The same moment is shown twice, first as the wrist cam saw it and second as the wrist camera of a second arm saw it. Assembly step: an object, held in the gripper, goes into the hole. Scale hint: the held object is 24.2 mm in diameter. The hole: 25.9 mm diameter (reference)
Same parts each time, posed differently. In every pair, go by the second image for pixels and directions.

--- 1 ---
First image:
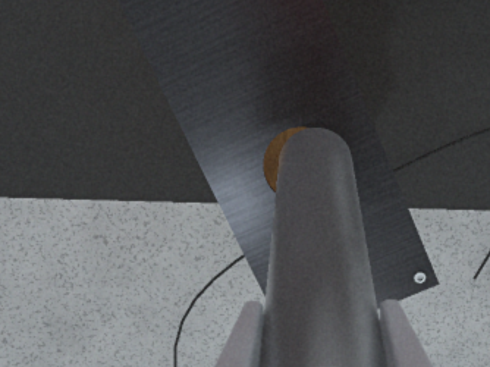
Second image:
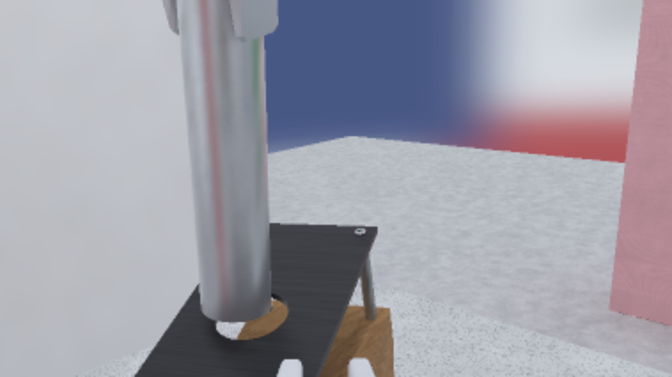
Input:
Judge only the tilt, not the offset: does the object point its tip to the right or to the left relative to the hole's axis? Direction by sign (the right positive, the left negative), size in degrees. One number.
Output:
-11
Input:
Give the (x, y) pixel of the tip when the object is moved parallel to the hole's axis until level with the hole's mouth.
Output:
[238, 312]
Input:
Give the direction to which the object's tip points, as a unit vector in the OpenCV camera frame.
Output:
[0.00, 0.90, 0.44]

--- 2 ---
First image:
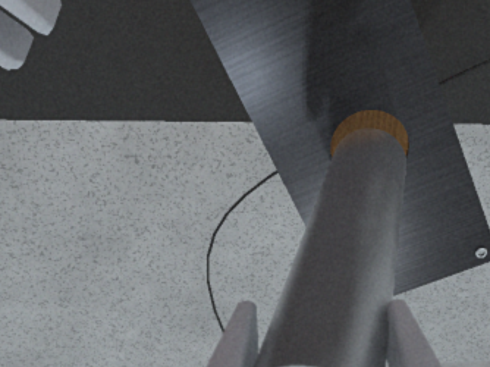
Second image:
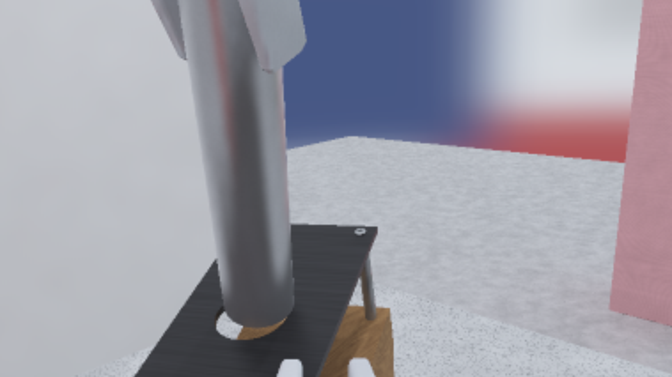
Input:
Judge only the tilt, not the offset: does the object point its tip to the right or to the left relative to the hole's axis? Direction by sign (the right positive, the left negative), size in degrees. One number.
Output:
-6
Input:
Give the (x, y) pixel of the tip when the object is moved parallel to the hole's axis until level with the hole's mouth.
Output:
[260, 307]
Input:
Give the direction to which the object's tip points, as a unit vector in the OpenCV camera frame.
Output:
[0.02, 0.73, 0.69]

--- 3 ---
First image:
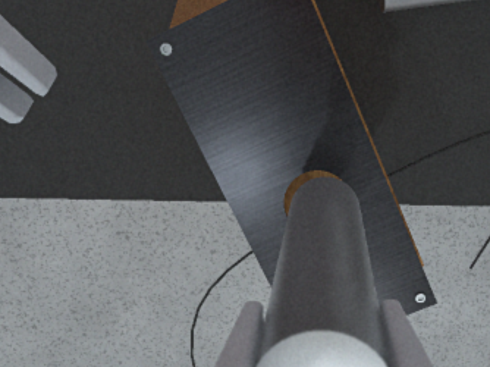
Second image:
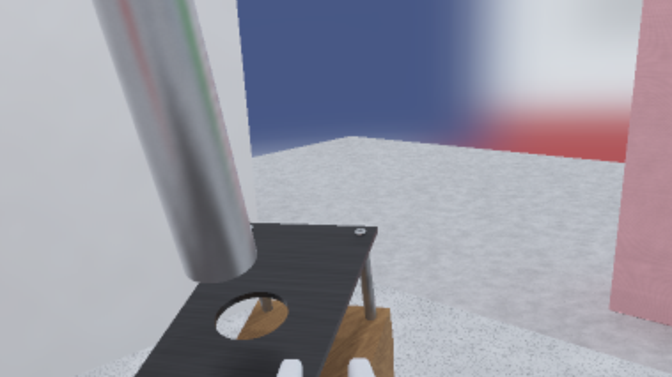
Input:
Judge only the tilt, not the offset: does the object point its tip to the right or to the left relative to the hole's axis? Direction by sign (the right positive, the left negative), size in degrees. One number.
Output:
1
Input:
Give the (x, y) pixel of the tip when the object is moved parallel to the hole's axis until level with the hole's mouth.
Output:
[237, 319]
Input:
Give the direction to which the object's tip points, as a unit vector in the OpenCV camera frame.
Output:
[0.16, 0.77, 0.62]

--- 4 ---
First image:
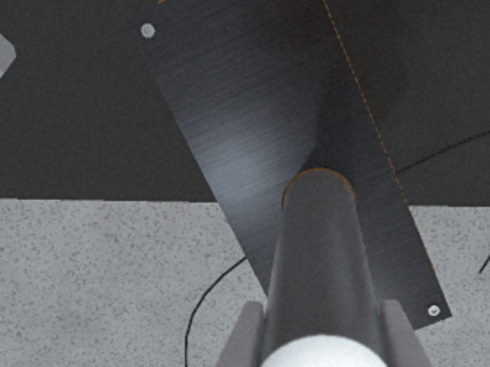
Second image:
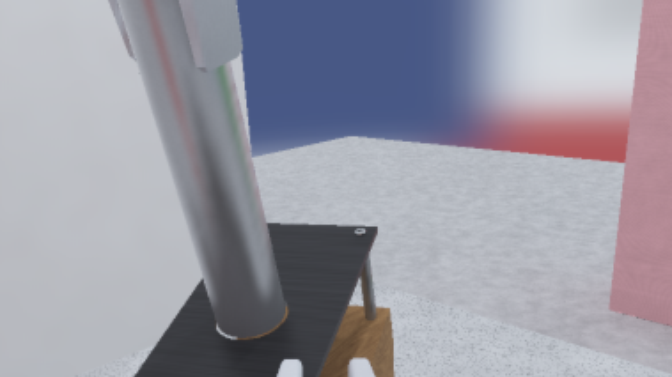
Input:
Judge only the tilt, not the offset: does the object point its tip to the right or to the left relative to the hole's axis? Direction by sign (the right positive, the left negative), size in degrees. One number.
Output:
0
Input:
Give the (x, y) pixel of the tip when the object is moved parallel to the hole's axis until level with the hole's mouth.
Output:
[251, 314]
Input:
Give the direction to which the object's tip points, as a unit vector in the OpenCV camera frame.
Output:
[0.15, 0.79, 0.60]

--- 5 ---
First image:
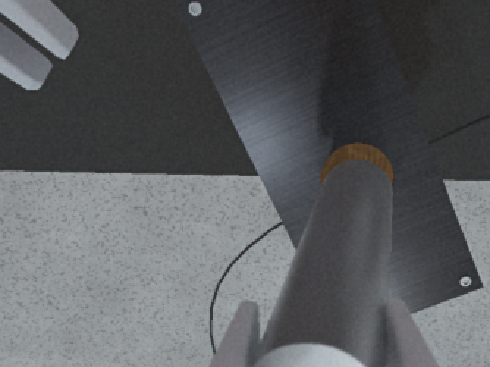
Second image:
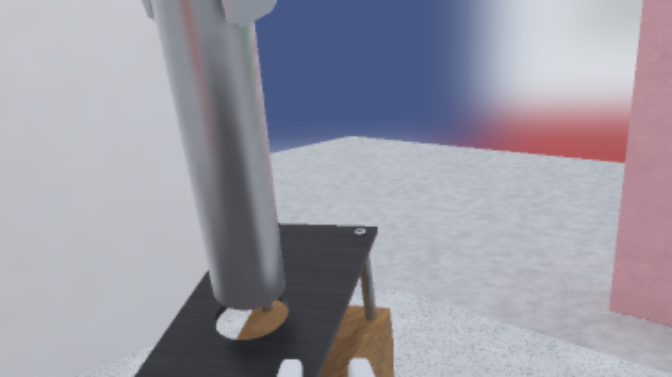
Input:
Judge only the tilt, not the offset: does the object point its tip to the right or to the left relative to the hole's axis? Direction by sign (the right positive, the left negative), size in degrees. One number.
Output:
-4
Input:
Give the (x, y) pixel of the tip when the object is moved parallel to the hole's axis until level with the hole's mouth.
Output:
[256, 312]
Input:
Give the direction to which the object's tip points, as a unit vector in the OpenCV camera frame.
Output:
[0.07, 0.75, 0.66]
